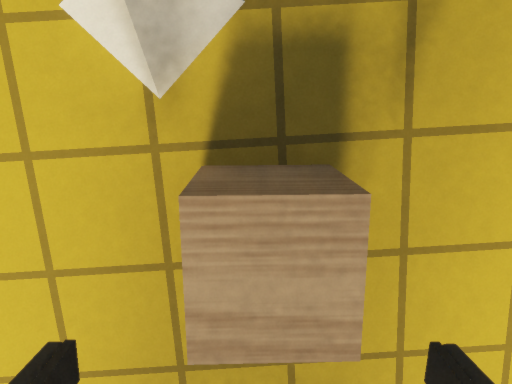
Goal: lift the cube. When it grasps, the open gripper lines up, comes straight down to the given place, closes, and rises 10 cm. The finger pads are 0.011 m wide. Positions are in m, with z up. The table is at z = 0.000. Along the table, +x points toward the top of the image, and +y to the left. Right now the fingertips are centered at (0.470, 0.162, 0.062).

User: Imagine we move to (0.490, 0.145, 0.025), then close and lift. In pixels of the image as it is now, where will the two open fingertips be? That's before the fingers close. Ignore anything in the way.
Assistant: (181, 221) and (433, 224)

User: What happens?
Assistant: It's held firmly, and lifts cleanly.

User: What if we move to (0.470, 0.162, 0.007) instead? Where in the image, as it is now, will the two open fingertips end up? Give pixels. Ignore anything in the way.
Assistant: (144, 260) and (357, 263)
